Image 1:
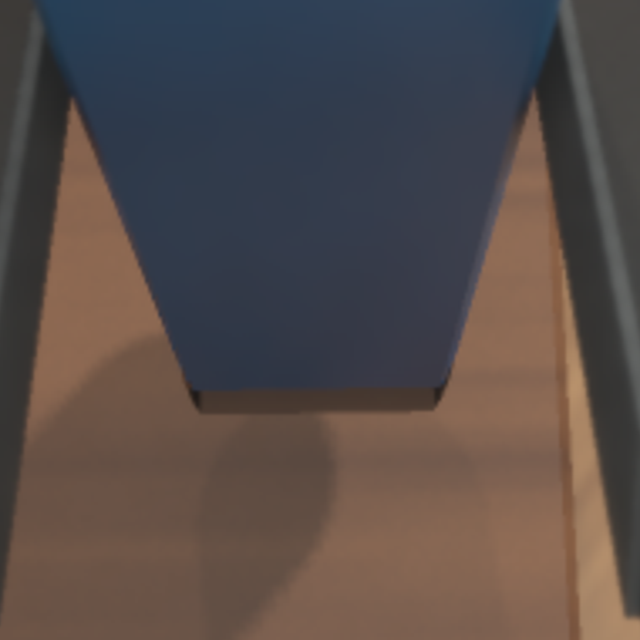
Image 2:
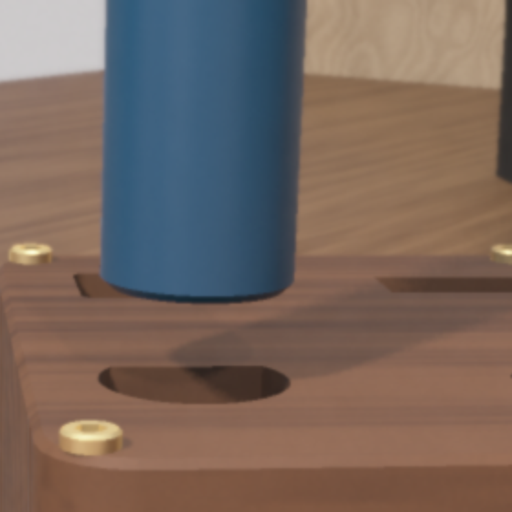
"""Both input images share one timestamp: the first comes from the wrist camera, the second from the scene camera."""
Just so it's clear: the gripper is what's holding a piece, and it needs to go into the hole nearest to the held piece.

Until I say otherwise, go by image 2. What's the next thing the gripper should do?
It's lined up and straight, so guide it straight in.
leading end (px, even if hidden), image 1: [315, 306]
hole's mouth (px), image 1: [315, 331]
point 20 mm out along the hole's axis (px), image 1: [314, 282]
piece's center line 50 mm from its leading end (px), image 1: [307, 137]
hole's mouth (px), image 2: [194, 379]
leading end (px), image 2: [196, 286]
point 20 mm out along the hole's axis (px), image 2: [198, 209]
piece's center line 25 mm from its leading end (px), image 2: [204, 66]
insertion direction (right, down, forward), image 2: [-0.03, 0.96, 0.27]
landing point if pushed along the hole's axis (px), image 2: [194, 379]
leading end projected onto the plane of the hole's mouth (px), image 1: [315, 332]
